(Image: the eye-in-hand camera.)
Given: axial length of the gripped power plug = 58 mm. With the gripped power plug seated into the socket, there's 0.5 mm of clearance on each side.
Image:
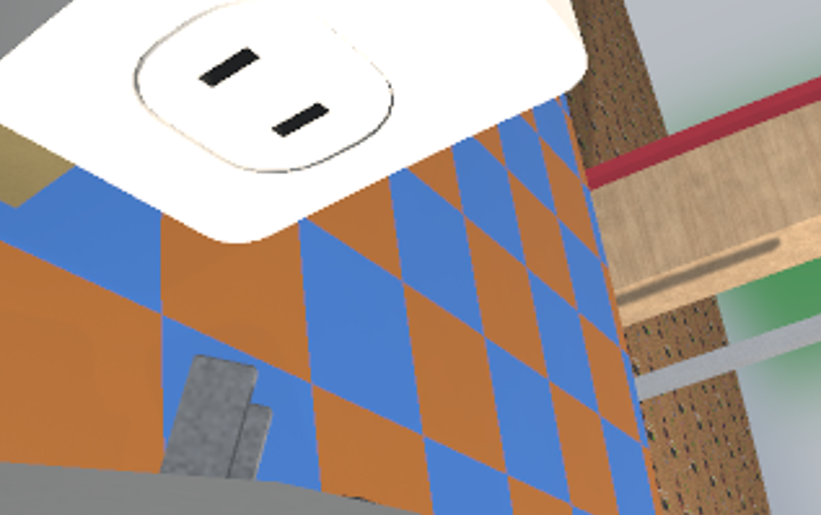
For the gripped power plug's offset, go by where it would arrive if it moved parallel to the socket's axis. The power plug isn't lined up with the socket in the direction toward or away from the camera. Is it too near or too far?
Too far
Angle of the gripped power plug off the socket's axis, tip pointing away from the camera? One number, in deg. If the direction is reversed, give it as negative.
-7
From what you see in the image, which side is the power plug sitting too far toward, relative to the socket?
The left
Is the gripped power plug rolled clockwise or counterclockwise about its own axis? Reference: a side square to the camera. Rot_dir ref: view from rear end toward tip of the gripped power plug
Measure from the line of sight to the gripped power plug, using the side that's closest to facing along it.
Counterclockwise
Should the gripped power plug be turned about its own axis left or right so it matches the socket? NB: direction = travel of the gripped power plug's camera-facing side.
Left
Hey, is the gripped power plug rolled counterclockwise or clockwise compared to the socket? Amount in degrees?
Clockwise, 35°
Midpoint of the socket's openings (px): [265, 94]
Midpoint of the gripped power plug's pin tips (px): [236, 382]
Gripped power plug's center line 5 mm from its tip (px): [223, 428]
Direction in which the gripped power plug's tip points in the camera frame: [0.21, -0.94, 0.26]
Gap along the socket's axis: 34 mm
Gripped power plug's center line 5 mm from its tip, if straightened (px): [239, 428]
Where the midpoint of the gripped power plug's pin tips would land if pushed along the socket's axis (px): [226, 126]
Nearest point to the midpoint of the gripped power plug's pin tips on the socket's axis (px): [282, 355]
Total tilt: 20°
